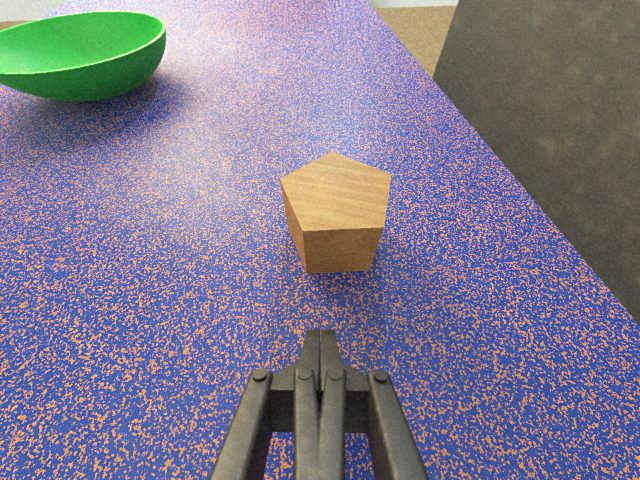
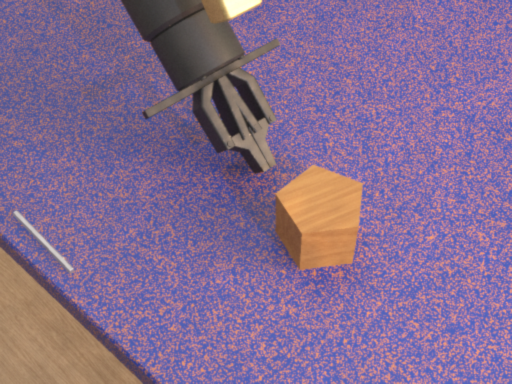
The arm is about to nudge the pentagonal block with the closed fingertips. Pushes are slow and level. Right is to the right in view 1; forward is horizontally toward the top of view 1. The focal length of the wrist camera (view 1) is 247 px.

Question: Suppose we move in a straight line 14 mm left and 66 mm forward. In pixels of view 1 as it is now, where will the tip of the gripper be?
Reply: [297, 232]

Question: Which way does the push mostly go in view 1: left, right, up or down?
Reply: up

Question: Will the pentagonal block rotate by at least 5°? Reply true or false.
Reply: true

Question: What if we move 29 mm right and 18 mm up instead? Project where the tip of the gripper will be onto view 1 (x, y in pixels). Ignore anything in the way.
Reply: [391, 336]

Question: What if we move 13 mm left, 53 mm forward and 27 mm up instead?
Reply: [294, 220]
